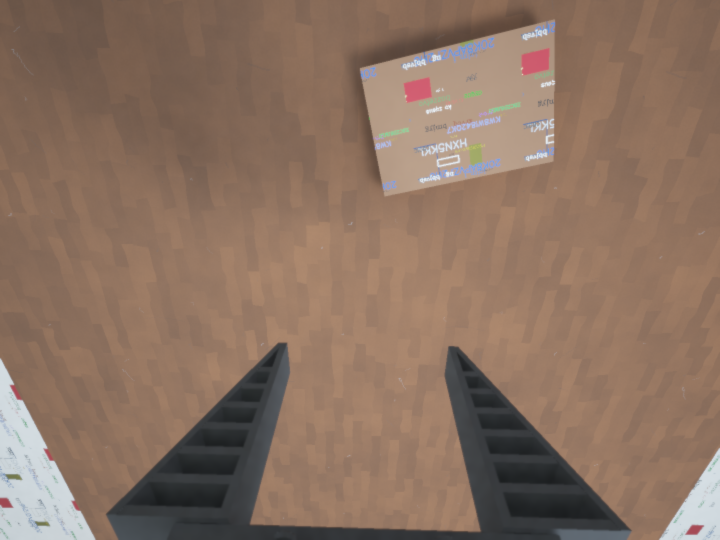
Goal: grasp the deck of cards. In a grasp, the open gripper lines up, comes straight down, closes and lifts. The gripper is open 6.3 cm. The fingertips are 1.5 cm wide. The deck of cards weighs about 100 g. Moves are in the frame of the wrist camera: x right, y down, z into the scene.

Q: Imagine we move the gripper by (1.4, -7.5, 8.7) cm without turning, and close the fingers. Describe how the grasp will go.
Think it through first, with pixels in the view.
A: Open fingertips: (336, 206) and (436, 208)
Their height above the table: 0.6 cm
Way in: clear.
Between the pads: nothing. They close 0.3 cm to the side of it.
Answer: The fingers miss it, and close on air.
